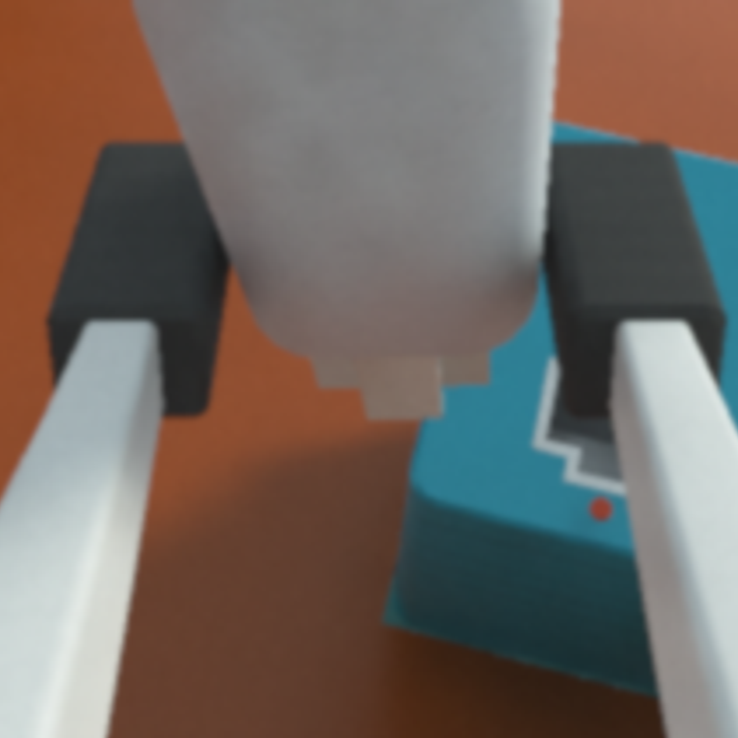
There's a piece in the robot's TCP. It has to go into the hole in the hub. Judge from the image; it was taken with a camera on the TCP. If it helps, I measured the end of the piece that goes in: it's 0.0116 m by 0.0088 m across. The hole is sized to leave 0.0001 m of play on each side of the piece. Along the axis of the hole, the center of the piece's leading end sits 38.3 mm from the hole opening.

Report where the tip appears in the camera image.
(404, 340)
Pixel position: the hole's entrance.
(615, 420)
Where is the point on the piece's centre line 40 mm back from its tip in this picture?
(364, 65)
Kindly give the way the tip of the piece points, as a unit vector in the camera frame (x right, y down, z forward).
[0.06, 0.52, 0.85]
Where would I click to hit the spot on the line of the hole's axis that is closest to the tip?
(695, 232)
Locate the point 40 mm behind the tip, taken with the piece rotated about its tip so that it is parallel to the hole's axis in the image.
(440, 9)
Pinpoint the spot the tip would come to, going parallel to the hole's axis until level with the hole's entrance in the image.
(385, 512)
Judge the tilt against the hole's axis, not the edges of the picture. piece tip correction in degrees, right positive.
-4
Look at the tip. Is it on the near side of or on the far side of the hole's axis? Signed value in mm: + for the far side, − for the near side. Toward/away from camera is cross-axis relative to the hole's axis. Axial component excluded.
-14.8
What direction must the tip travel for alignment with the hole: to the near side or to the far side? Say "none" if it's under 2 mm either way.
far side
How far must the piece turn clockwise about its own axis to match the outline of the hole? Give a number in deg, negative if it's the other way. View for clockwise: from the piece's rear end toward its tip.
14
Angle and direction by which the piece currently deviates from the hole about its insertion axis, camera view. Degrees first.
14° counterclockwise
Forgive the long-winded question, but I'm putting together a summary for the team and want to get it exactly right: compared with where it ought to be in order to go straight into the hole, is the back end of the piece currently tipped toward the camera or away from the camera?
Toward
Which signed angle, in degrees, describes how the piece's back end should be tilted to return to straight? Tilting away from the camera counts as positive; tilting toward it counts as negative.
+6°
